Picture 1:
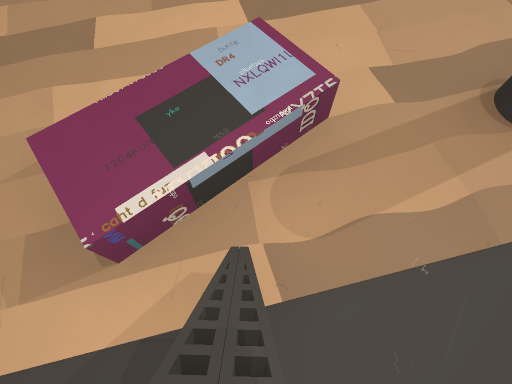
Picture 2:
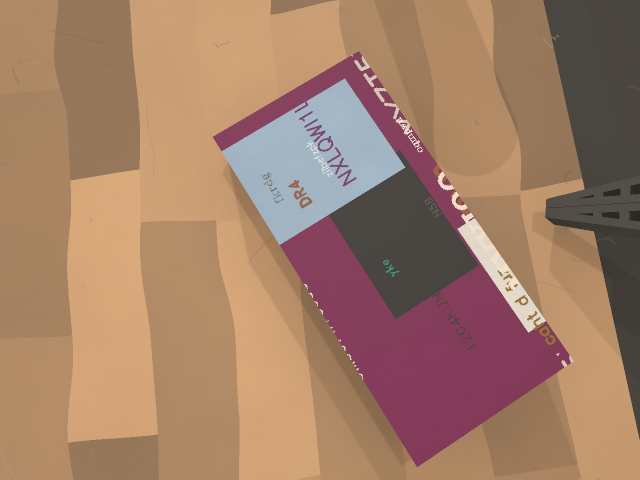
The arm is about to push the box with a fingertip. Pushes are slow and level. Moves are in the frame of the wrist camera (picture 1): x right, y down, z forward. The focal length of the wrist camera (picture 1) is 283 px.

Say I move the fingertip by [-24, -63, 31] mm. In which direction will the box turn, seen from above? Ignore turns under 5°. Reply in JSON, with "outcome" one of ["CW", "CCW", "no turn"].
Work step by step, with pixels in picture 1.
The push goes from [240, 258] to [201, 137].
In picture 1, it goes mostly up.
The center of mass is at [196, 126]. Projected to the push's height, it's at [198, 133].
The push's line passes through the center of mass.
Pushing up, through the center of mass, slides it with almost no turn.
Answer: {"outcome": "no turn"}

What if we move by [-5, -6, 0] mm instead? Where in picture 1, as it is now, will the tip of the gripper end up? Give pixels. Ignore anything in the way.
[230, 246]
